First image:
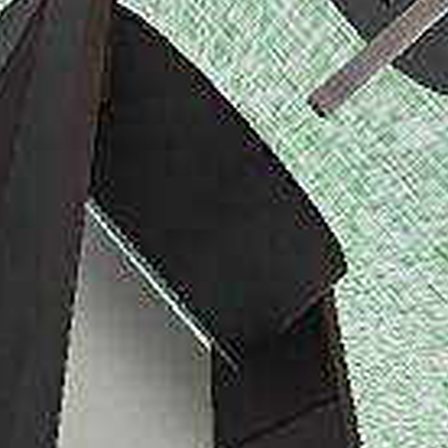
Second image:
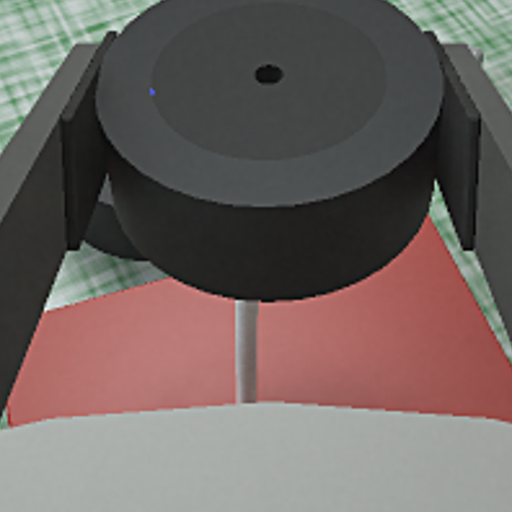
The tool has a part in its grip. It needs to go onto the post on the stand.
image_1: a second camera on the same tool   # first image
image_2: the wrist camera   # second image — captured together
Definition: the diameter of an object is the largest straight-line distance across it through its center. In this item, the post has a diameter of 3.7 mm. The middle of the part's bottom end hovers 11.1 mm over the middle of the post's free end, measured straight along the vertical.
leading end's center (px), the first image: [226, 136]
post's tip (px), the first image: [316, 108]
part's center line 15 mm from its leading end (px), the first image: [141, 212]
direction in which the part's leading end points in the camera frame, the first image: [0.75, -0.66, 0.09]
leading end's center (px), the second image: [272, 172]
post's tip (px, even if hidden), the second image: [246, 239]
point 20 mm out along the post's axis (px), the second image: [247, 153]
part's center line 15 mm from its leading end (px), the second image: [269, 97]
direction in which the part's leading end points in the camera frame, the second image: [0.03, 0.79, 0.62]
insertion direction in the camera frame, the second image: [-0.02, 0.74, 0.67]
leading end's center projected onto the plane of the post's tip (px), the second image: [271, 218]
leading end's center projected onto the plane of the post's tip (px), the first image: [288, 82]
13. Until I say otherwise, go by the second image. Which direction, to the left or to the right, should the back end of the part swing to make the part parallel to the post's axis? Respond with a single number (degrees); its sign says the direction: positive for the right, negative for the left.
+3
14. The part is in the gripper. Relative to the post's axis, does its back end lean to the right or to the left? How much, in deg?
left, 3°
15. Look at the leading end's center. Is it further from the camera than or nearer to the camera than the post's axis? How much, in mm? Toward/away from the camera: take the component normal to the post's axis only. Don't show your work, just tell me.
further, 3.9 mm
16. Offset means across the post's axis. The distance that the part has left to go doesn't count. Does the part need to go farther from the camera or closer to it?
Closer to the camera, by 3.9 mm.
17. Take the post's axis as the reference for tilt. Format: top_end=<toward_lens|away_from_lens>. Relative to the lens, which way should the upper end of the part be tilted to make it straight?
top_end=toward_lens
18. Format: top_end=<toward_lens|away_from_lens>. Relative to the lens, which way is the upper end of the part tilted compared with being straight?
top_end=away_from_lens
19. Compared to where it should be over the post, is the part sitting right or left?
right
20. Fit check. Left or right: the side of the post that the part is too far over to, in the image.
Right
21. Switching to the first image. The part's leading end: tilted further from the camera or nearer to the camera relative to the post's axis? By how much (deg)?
nearer, 5°
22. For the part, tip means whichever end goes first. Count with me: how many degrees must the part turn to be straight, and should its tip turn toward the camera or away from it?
5 degrees, away from the camera.
